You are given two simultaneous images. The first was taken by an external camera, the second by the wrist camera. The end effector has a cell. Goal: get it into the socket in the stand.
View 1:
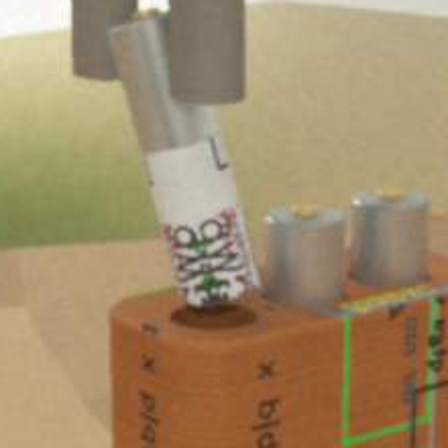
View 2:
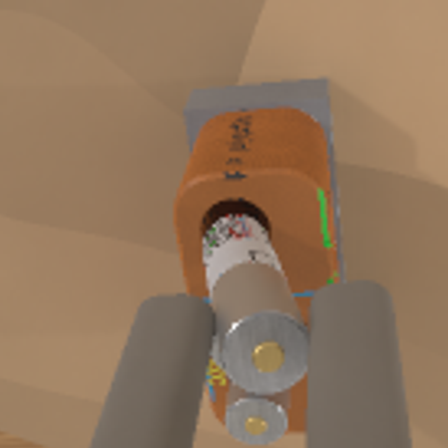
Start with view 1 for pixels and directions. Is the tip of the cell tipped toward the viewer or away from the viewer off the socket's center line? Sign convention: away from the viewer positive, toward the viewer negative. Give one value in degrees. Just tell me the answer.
-4
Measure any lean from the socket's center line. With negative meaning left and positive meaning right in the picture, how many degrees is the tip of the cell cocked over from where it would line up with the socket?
15°
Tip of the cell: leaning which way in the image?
Right
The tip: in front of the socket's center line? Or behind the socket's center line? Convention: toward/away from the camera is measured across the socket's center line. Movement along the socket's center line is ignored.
behind
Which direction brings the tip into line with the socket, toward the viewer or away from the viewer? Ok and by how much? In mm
1.2 mm toward
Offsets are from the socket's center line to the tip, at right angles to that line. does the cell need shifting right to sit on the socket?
no
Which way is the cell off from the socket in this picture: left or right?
right
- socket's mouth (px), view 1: [213, 316]
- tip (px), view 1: [221, 293]
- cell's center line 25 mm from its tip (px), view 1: [184, 157]
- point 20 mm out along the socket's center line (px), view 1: [213, 206]
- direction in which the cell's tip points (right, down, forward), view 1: [0.28, 0.95, 0.17]
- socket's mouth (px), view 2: [235, 230]
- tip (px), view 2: [235, 246]
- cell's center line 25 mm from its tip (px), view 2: [249, 292]
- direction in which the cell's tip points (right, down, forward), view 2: [-0.20, -0.20, 0.96]
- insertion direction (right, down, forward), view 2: [0.00, -0.38, 0.93]
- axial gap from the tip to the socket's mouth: 3.8 mm
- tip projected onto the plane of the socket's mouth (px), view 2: [237, 238]
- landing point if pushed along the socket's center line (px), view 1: [221, 314]
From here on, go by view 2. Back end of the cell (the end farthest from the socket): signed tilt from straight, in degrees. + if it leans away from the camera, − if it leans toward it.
-12°
